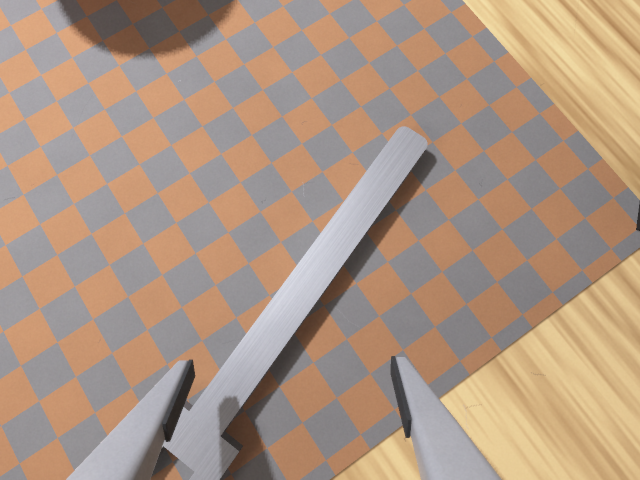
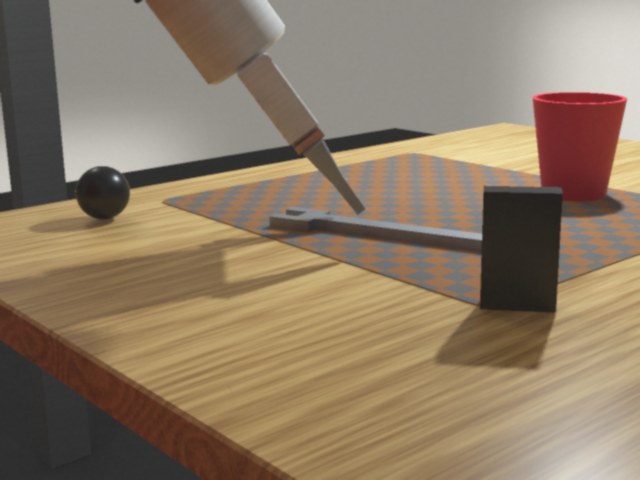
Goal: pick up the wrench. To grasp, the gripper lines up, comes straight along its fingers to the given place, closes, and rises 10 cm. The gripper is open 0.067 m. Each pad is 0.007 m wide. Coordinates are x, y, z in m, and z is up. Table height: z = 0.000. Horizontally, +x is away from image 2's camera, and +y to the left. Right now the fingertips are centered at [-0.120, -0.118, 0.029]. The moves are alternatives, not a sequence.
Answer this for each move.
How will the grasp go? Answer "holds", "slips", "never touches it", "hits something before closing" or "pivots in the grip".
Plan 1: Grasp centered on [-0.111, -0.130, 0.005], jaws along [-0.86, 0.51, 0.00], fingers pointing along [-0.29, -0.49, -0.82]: holds
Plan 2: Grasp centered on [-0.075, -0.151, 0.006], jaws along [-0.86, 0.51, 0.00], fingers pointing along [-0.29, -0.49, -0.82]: hits something before closing
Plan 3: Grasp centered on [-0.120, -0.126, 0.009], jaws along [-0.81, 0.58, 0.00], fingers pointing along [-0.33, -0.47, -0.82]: holds
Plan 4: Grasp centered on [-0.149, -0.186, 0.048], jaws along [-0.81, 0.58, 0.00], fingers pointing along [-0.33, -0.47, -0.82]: never touches it
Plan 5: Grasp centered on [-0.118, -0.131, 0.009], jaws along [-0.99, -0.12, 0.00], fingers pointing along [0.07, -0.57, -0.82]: slips
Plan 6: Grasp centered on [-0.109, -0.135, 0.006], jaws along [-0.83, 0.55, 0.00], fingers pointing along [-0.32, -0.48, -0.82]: holds
